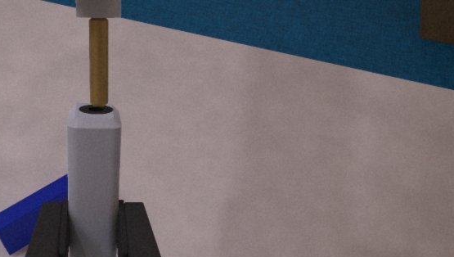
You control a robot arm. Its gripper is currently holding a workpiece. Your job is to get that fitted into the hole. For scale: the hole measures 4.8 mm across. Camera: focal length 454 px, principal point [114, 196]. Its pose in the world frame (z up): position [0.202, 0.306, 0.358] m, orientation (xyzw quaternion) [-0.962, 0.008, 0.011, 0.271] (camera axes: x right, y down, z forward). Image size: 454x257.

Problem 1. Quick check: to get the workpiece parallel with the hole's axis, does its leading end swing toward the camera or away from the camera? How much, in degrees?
3.5° away

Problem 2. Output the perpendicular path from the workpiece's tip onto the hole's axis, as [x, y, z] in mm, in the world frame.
[-2.1, 31.2, -19.3]

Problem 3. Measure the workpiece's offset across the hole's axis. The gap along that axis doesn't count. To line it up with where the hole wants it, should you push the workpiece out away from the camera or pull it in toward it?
Push out

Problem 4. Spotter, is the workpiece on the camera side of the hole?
Yes

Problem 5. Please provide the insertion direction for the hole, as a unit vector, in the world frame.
[-0.06, -0.53, -0.85]
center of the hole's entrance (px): [96, 109]
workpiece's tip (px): [99, 105]
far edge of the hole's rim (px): [96, 107]
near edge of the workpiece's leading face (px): [99, 106]
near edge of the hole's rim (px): [95, 111]
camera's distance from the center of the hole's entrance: 14.0 cm
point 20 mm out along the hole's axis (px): [96, 40]

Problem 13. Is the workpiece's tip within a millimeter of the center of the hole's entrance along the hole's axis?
no
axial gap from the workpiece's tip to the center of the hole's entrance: 11.3 mm
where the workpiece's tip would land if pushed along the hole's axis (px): [98, 153]
